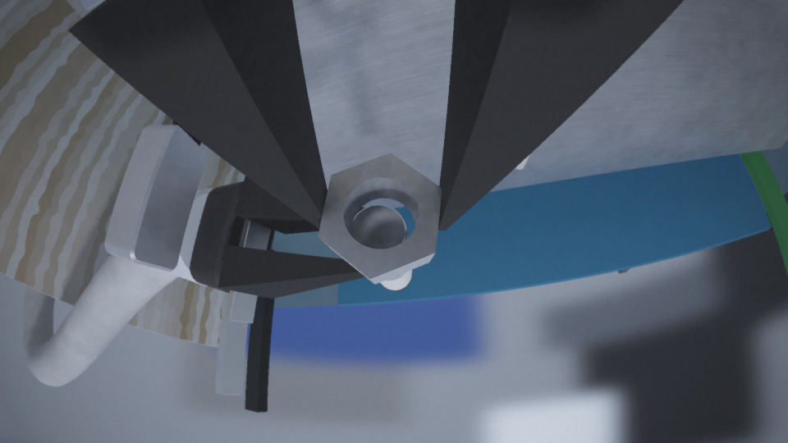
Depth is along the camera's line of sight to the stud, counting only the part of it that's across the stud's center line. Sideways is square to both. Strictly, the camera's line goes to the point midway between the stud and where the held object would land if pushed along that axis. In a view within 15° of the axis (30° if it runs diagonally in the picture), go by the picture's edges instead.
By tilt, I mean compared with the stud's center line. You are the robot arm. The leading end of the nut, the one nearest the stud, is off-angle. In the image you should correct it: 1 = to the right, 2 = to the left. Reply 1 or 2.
1
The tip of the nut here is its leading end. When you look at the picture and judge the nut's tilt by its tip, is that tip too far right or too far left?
The tip is too far left.
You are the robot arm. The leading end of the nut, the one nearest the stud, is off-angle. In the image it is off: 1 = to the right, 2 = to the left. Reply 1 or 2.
2
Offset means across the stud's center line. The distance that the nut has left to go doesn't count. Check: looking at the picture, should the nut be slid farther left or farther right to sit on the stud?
Farther left
